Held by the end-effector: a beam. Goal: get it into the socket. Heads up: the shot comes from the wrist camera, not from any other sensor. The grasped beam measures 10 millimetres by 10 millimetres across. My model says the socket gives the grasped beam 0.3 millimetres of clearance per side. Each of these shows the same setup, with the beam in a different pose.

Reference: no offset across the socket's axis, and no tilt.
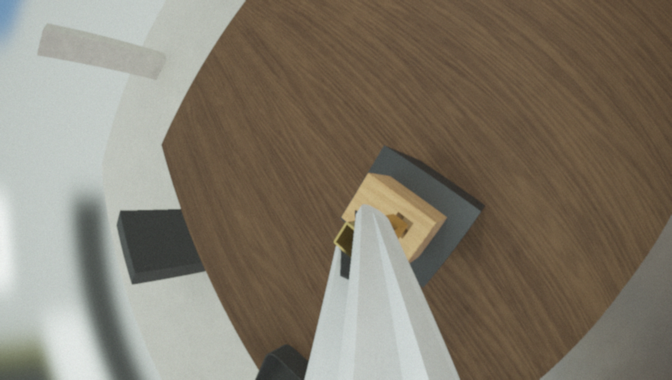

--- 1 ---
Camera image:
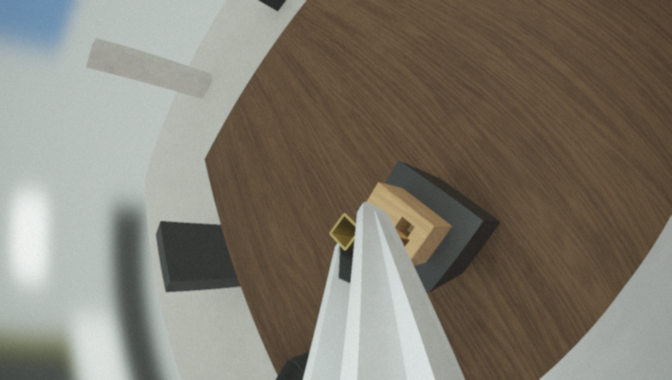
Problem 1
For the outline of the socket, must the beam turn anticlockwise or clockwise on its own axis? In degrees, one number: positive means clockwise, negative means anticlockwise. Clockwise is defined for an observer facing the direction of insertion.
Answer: -1
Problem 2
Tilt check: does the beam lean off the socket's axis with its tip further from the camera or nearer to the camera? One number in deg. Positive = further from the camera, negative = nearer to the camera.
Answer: 5
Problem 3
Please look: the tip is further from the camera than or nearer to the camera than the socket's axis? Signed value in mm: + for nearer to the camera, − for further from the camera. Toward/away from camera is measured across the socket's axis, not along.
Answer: 8.1
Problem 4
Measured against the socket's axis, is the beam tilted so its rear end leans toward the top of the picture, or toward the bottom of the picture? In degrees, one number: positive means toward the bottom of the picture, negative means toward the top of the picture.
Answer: -6
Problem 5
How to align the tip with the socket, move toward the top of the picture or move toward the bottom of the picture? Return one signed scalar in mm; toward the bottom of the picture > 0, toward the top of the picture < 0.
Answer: -6.8
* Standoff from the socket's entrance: 24.0 mm

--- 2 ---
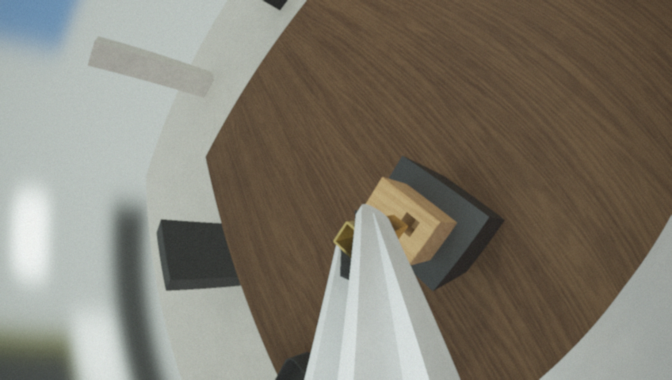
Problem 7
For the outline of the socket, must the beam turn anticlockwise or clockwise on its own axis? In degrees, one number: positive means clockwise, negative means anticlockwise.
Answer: -1
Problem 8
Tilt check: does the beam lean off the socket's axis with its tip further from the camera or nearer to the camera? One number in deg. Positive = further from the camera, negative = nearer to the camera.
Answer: 8
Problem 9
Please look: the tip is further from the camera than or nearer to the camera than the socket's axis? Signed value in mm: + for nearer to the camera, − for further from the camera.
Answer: 2.7
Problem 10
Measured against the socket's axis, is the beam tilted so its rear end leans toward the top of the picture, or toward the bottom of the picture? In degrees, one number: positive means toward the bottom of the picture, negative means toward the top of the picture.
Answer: 6
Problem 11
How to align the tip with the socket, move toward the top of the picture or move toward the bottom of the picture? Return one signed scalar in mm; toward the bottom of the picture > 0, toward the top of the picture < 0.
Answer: -1.8
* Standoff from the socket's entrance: 20.4 mm

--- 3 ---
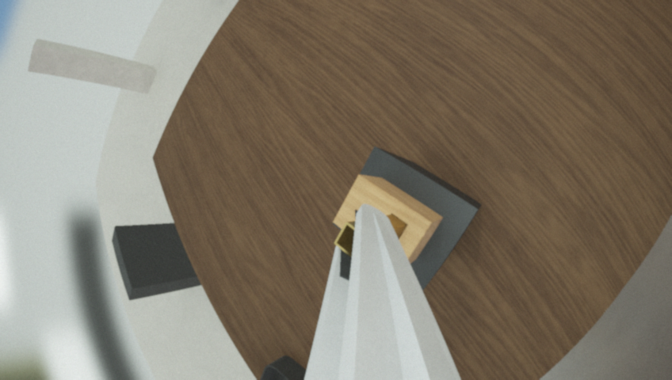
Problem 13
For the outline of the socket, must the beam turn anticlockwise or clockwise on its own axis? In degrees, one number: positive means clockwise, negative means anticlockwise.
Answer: 0
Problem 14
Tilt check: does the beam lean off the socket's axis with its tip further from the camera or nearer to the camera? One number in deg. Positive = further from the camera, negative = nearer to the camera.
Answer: 0
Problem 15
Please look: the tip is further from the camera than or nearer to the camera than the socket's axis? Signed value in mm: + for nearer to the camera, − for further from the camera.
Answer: -0.1
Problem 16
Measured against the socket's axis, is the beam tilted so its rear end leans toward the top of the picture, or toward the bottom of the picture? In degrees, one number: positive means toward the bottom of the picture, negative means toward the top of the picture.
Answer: 0
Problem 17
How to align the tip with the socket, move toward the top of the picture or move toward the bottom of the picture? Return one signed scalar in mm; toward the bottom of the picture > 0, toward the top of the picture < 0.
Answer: 0.1
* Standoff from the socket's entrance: 0.2 mm
